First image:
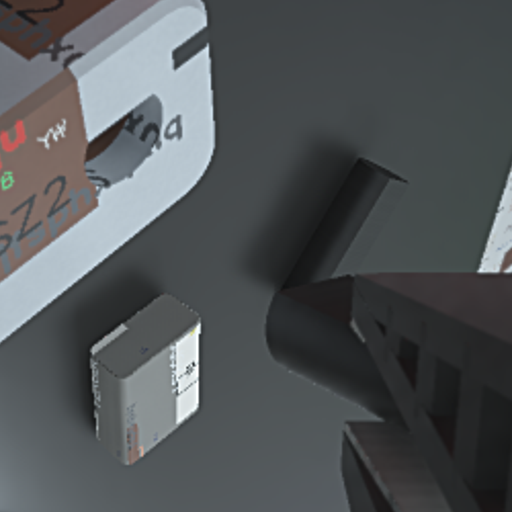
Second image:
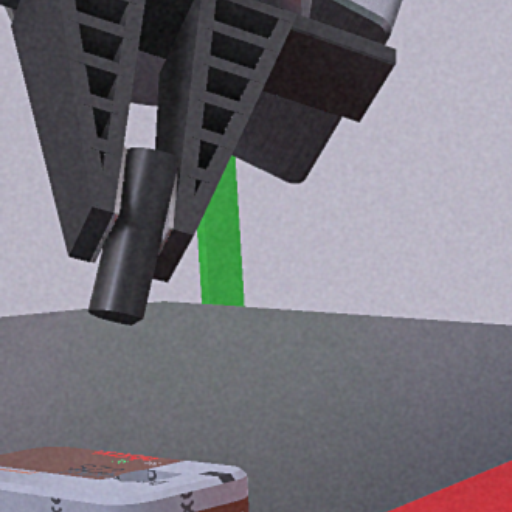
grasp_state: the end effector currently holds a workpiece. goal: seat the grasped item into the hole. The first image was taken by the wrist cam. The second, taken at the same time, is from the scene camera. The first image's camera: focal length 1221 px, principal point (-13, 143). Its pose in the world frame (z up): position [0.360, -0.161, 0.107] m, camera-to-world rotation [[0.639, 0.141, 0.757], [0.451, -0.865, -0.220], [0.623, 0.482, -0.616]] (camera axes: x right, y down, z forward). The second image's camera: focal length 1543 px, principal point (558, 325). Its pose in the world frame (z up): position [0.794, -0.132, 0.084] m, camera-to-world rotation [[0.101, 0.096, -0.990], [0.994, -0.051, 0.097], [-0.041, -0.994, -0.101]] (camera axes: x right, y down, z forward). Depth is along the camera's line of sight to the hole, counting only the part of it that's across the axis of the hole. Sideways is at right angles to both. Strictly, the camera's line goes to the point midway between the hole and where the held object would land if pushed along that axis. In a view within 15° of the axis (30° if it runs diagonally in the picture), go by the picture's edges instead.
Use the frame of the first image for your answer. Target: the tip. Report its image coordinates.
(310, 314)
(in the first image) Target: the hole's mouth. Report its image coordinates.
(124, 139)
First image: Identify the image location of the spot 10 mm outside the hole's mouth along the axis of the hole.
(184, 181)
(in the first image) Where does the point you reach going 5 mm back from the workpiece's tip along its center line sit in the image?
(346, 330)
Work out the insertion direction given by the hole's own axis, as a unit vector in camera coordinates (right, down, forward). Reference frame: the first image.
[-0.62, -0.48, 0.62]
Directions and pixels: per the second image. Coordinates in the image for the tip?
(119, 318)
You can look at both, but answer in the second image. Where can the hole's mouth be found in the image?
(149, 475)
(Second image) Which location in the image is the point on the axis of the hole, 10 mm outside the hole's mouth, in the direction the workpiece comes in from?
(145, 425)
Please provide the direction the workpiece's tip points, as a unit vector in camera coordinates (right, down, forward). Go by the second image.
[-0.16, 0.96, -0.22]
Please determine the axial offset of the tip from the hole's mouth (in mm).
31.7 mm
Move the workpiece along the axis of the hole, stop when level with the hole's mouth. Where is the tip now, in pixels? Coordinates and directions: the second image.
(130, 475)
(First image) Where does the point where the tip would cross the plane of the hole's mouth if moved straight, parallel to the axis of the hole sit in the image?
(104, 165)
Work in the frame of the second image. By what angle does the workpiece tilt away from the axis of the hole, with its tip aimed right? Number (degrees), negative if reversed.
-16
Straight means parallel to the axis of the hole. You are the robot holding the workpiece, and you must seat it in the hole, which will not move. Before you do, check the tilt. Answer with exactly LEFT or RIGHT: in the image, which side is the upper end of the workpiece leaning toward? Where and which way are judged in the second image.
RIGHT
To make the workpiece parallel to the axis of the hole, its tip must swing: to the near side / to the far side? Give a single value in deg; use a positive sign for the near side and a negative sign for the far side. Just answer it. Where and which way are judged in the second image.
-15
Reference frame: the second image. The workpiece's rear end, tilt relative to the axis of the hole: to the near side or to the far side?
far side
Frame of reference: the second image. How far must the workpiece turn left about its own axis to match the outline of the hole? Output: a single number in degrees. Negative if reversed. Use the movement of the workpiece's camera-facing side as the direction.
-26
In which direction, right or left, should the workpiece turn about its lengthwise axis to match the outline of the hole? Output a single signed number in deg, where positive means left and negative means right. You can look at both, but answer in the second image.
-26
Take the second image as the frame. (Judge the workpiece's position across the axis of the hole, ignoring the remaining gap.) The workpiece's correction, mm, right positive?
3.6 mm
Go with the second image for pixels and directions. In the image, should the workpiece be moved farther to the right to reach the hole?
Yes
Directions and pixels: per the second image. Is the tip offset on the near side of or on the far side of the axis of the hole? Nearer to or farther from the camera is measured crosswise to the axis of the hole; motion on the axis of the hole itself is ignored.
far side
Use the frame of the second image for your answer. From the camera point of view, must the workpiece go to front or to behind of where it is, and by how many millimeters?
To front, 1.7 mm
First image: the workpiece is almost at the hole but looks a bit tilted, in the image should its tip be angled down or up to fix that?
its tip should be angled up.
